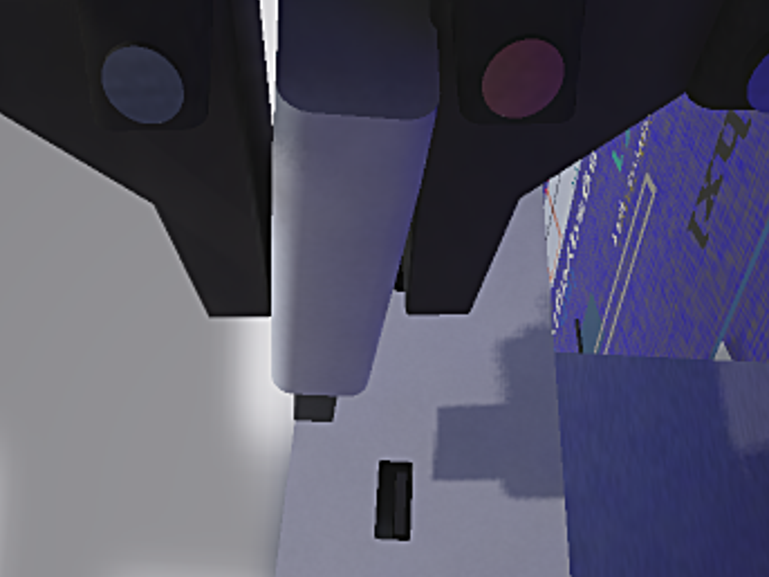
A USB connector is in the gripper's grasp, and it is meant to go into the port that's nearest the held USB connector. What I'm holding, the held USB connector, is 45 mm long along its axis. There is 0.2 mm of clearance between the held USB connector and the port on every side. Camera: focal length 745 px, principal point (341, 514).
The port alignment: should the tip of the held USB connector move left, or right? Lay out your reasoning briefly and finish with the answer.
Tip at (313, 374), port at (394, 499)
Gap along the axis ≈ 20.9 mm
Pushed straight in, it lands at (320, 468)
Its miss has a component of 73.7 px left
Scale that way ≈ 7.22 px/mm
Offset = 73.7 / 7.22 = 10.2 mm
So: right

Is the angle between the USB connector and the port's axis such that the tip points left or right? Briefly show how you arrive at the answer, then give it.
Tip at (313, 374)
30 mm back along its center line: (335, 186)
If it were straight, that would be at (296, 137)
The difference has a component of 41.4 px right
At about 12.75 px/mm, that's 41.4 / 12.75 = 3.2 mm
Its tail end leans asin(3.2 / 30) = 6° that way, so its tip points left
So: left

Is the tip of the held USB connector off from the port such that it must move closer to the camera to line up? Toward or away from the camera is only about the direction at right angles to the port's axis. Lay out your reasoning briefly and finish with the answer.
Tip at (313, 374), port at (394, 499)
Gap along the axis ≈ 20.9 mm
Pushed straight in, it lands at (320, 468)
Its miss has a component of 29.9 px farther from the camera
Scale that way ≈ 6.27 px/mm
Offset = 29.9 / 6.27 = 4.8 mm
So: yes

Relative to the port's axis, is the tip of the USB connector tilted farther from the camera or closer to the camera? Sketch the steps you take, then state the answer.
If it were straight, the USB connector would be seen about 38° from end-on
It's seen about 29° from end-on
Its tail end leans 38 - 29 = 9° closer to the camera, so its tip points farther from the camera
So: farther
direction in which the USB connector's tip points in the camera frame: [-0.09, 0.31, 0.95]
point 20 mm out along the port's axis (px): (402, 414)
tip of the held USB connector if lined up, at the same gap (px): (403, 409)
